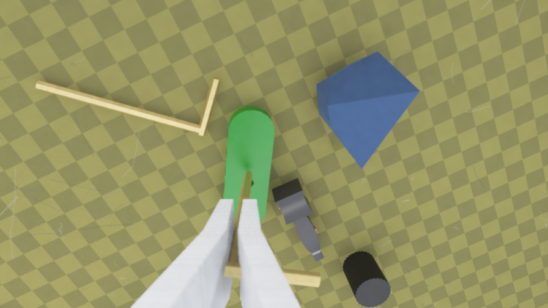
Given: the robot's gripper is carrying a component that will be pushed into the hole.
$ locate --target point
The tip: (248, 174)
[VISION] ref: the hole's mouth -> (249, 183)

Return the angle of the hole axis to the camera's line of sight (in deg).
25

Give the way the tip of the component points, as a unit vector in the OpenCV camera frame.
[0.00, -0.33, 0.94]

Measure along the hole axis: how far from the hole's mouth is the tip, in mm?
3.8 mm

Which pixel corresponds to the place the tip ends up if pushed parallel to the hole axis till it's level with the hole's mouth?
(248, 170)

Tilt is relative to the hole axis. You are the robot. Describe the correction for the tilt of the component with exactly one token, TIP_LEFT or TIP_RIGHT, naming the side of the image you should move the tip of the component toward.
TIP_LEFT

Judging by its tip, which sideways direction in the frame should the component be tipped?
Left

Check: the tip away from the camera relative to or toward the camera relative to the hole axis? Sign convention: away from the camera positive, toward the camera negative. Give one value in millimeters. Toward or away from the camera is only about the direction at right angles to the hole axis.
-6.2

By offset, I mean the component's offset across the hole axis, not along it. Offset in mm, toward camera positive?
6.2 mm

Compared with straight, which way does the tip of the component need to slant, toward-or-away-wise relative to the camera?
Toward the camera

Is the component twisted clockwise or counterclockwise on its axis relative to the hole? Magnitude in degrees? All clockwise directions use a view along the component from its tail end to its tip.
Hard to tell from this view: probably between 26° clockwise and 5° counterclockwise. A closer look or another angle would help.
